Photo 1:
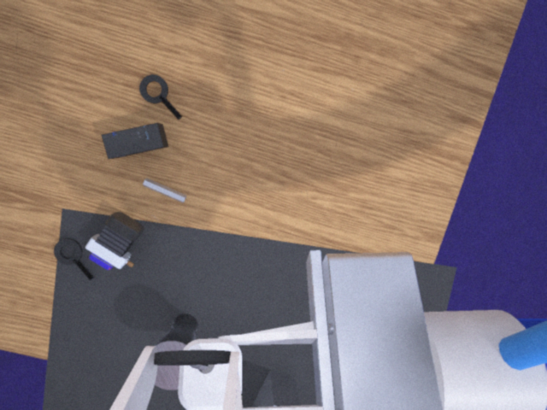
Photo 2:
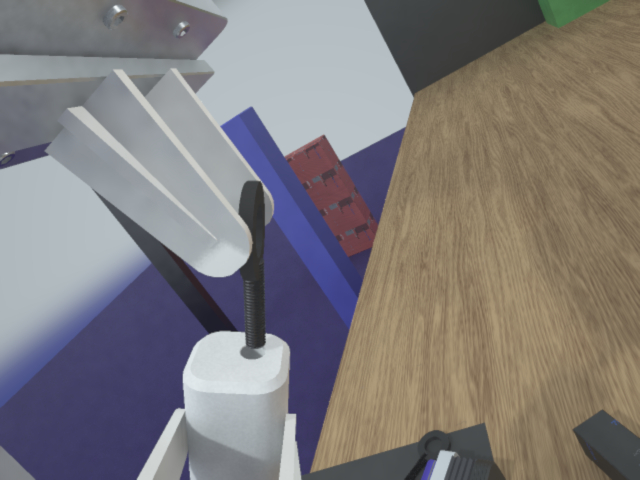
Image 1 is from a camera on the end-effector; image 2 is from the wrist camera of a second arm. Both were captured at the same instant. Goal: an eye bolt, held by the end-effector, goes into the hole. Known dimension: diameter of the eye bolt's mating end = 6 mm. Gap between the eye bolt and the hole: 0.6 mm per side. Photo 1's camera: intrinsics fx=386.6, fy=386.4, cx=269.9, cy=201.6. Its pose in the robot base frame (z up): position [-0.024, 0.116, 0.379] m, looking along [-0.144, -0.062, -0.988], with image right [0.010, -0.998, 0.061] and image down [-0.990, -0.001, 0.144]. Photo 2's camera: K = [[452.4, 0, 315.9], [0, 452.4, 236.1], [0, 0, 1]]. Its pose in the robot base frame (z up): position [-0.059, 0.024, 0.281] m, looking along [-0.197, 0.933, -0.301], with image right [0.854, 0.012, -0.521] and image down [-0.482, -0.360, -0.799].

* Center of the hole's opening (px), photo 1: (205, 364)
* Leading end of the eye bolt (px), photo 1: (202, 362)
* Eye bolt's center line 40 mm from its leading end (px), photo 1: (191, 357)
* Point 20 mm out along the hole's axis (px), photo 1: (201, 361)
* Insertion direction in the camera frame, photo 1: [-0.07, 0.44, 0.90]
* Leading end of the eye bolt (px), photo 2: (255, 343)
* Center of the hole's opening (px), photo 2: (252, 351)
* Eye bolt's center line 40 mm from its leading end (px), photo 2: (252, 212)
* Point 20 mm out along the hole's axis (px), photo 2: (252, 290)
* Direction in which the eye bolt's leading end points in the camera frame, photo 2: [-0.03, 0.93, 0.38]
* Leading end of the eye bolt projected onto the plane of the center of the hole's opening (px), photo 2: (255, 348)
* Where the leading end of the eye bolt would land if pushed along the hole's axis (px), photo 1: (202, 362)
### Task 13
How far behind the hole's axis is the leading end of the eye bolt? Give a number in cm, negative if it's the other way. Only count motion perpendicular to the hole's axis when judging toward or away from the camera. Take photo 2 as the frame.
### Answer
+0.13
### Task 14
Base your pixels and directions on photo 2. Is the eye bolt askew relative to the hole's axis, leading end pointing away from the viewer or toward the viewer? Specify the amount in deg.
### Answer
0°
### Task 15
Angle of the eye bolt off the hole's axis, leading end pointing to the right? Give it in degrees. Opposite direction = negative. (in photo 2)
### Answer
+1
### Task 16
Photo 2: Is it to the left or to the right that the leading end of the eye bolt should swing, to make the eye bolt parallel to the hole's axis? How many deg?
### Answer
Left, 1°
